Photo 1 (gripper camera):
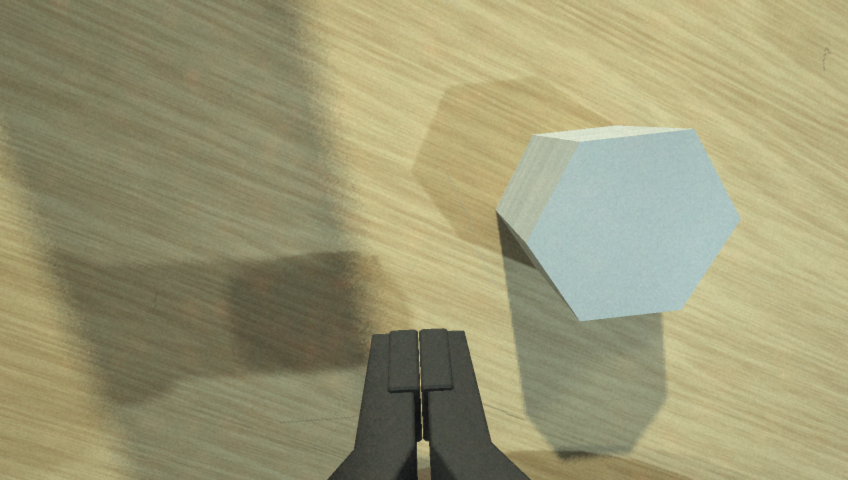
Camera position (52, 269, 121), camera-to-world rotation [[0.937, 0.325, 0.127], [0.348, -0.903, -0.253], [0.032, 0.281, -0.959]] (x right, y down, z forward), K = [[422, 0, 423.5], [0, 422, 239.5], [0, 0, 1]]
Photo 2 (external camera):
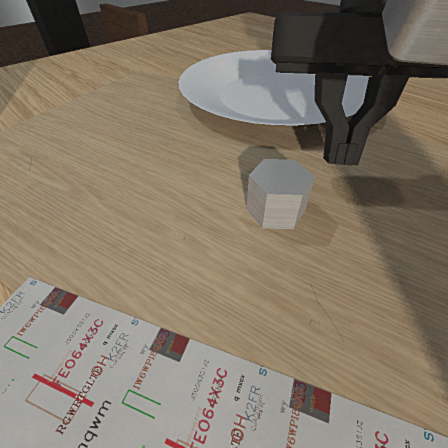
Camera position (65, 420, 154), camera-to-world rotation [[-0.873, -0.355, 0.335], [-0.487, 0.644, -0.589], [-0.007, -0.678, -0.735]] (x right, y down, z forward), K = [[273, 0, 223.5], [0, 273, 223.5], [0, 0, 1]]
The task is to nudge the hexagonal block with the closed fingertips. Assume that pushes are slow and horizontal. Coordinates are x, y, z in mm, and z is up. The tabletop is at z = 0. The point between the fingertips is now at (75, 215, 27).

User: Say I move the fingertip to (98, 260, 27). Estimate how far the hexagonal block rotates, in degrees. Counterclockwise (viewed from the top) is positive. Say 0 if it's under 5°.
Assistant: -25
